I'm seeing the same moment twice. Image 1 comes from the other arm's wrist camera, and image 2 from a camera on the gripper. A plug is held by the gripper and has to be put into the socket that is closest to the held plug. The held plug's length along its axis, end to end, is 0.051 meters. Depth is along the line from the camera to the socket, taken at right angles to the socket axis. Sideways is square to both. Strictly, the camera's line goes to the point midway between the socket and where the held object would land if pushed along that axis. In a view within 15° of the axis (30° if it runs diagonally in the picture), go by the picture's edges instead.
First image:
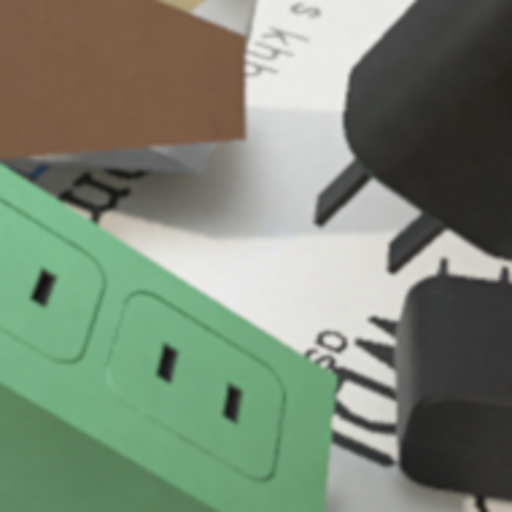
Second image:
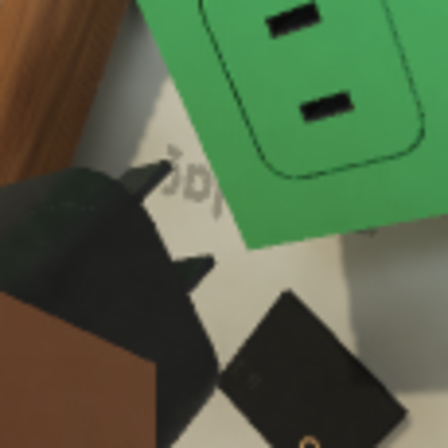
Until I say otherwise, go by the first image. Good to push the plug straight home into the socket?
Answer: Yes. It's lined up and straight, so guide it straight in.

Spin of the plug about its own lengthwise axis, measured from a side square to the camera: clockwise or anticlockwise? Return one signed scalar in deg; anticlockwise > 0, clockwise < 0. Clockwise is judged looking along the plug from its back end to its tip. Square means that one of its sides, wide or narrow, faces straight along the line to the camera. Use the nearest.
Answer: 23.7

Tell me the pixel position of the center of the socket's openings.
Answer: (200, 383)

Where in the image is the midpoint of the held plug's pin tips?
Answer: (353, 237)

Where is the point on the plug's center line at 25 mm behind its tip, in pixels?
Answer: (476, 123)

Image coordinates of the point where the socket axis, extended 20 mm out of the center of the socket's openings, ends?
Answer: (275, 312)

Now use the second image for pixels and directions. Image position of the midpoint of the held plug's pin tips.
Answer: (173, 215)

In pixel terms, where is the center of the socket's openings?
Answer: (309, 64)

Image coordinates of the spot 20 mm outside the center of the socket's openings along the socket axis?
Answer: (243, 138)

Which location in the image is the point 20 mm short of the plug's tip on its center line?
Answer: (83, 312)

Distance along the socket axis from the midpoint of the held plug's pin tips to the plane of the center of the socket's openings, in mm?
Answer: 38.5 mm

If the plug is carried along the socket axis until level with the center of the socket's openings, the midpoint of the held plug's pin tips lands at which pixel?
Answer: (310, 64)

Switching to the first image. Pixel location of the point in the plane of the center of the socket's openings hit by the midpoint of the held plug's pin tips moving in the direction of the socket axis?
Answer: (200, 382)
